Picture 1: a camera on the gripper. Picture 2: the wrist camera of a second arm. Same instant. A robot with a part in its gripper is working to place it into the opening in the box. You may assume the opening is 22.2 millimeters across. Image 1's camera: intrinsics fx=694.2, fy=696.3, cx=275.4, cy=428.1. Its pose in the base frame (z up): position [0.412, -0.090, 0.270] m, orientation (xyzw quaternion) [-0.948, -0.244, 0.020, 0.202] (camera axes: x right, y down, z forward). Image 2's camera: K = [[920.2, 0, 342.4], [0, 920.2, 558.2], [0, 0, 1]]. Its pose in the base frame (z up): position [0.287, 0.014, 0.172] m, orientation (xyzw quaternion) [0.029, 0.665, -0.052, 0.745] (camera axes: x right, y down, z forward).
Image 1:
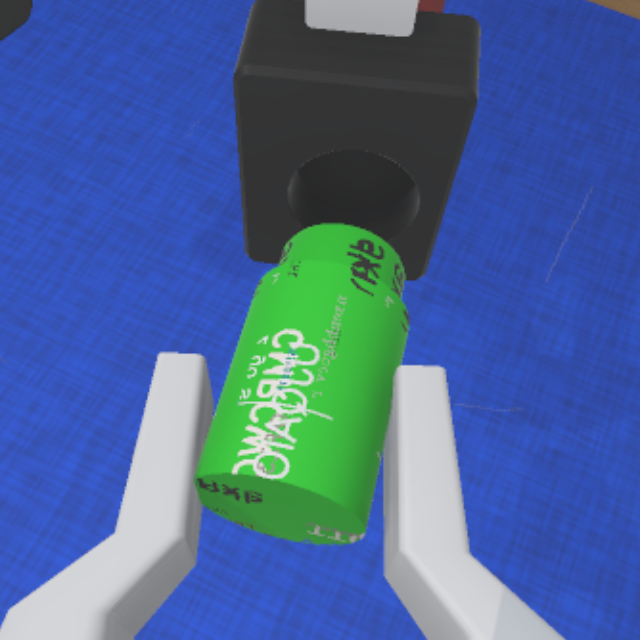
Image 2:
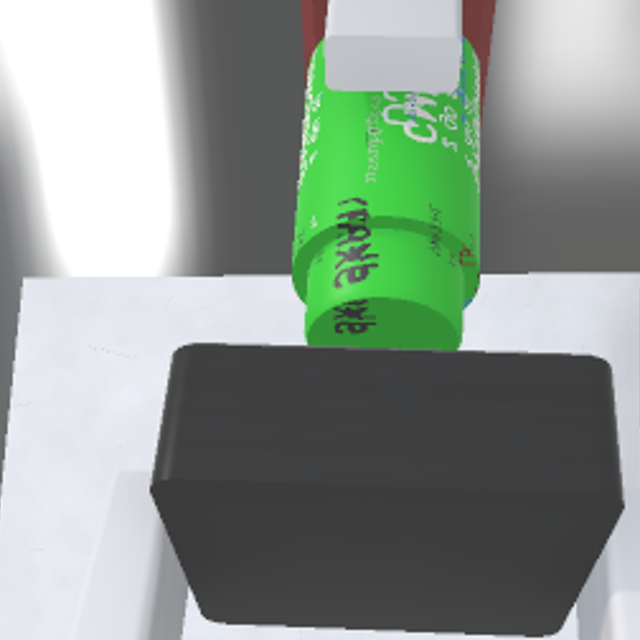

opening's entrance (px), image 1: (352, 203)
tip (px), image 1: (343, 266)
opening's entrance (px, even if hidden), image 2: (403, 452)
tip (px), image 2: (382, 343)
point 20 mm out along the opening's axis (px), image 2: (407, 315)
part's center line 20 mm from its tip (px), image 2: (388, 210)
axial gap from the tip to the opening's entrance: 15.6 mm
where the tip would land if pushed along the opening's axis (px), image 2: (378, 451)
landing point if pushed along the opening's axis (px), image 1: (354, 190)
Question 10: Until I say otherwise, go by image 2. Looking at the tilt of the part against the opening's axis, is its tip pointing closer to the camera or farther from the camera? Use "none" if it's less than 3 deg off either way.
farther
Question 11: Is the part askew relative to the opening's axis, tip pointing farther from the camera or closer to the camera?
farther
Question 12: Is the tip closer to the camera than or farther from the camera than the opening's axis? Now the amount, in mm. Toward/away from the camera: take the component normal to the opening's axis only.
0.0 mm
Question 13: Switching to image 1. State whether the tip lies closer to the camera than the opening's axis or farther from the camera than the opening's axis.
closer
